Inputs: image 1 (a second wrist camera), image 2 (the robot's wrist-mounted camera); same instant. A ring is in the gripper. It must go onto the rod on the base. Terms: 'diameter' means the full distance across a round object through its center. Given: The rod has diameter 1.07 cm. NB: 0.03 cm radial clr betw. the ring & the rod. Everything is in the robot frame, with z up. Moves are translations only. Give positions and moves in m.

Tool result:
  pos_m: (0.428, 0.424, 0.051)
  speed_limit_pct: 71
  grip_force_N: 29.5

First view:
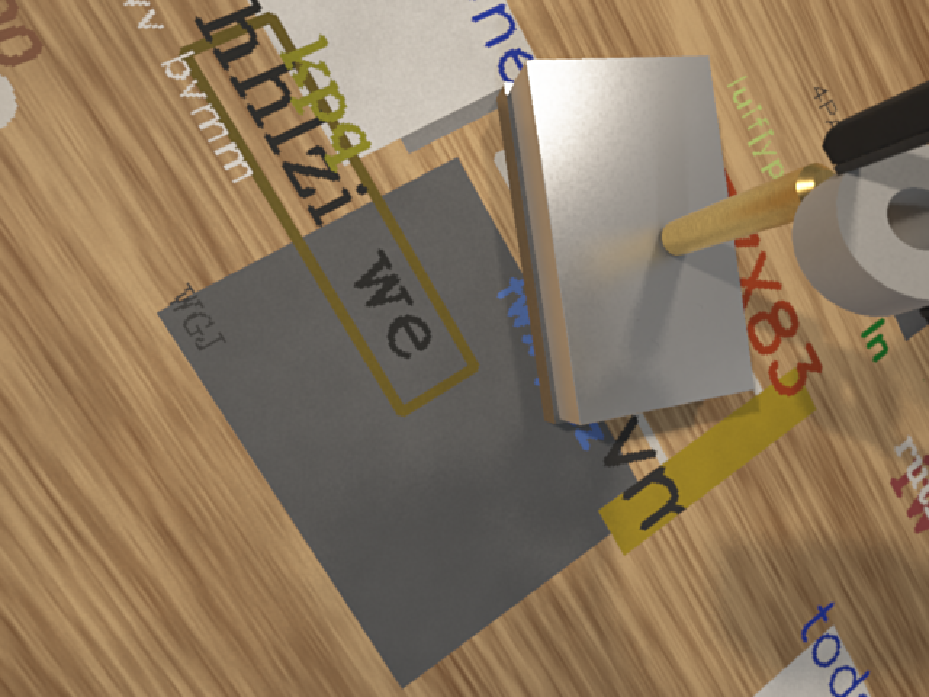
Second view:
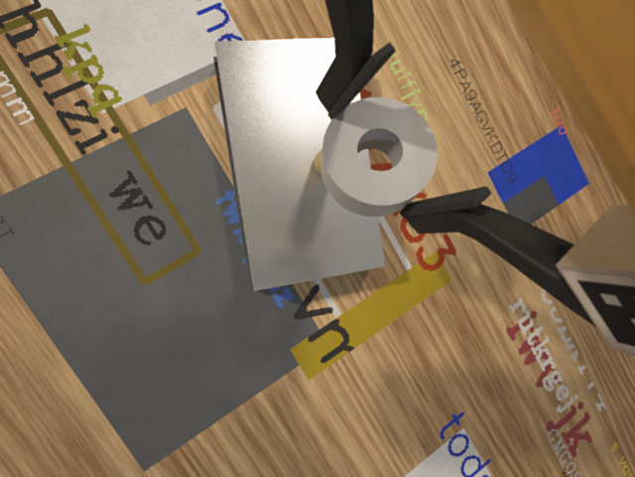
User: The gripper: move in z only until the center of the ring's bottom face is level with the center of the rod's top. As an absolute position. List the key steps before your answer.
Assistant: Now at (0.428, 0.424, 0.051)
Move by (0.000, 0.000, -0.008)
x: 0.428 + 0.000 = 0.428
y: 0.424 + 0.000 = 0.424
z: 0.051 - 0.008 = 0.043
Answer: (0.428, 0.424, 0.043)

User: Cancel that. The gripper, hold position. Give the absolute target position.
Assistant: (0.428, 0.424, 0.051)
